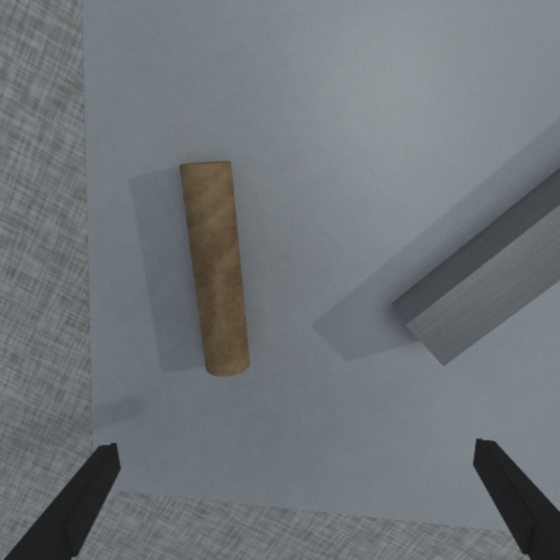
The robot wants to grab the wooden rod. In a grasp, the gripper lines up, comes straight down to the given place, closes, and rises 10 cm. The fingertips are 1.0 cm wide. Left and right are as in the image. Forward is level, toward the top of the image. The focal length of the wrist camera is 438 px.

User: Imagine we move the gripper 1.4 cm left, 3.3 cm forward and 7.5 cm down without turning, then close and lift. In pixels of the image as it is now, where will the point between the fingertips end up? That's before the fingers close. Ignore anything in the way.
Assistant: [261, 270]

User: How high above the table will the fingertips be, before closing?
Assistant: 0.9 cm

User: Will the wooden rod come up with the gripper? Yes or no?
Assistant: Yes

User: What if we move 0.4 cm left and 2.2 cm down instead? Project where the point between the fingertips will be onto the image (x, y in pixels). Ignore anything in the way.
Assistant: [282, 408]

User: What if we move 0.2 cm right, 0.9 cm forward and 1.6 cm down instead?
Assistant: [300, 396]

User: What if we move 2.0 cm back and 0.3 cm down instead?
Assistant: [293, 498]

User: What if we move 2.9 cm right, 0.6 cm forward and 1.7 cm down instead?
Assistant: [384, 402]

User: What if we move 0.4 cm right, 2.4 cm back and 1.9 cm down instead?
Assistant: [305, 471]

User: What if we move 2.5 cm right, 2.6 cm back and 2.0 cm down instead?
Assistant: [363, 475]

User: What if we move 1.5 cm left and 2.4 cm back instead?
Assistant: [244, 516]
